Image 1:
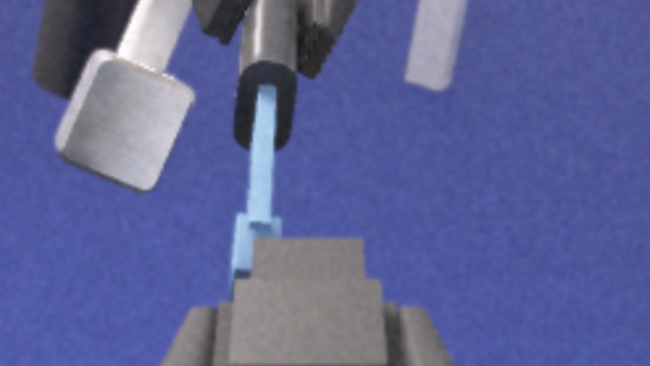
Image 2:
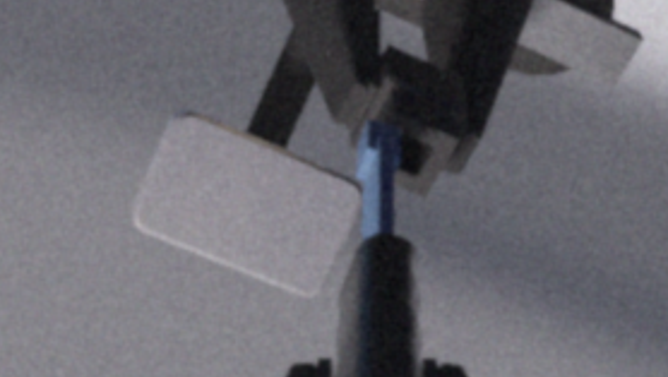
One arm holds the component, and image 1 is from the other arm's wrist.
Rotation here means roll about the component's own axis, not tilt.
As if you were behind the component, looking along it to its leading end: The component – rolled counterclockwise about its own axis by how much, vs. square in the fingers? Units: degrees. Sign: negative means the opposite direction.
-18
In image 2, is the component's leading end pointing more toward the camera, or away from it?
away
